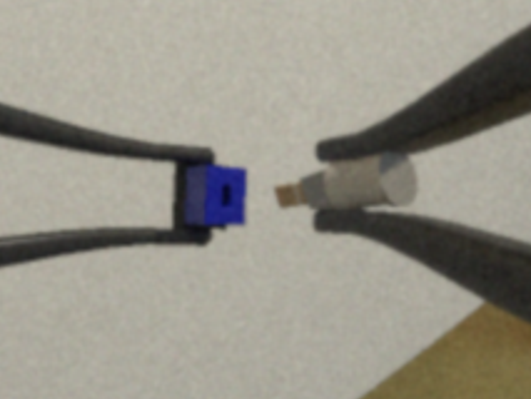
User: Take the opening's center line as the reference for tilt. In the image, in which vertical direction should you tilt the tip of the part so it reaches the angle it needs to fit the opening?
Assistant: Up
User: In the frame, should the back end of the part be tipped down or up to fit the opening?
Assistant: down
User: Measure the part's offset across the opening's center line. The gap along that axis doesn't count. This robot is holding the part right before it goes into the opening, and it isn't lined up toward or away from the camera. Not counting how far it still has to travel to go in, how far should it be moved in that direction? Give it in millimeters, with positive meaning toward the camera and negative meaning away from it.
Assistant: +2.0 mm
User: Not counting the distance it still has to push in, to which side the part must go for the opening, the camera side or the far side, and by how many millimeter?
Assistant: To the camera side, 2.0 mm.
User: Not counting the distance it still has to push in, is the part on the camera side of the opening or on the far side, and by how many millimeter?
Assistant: On the far side, 2.0 mm.
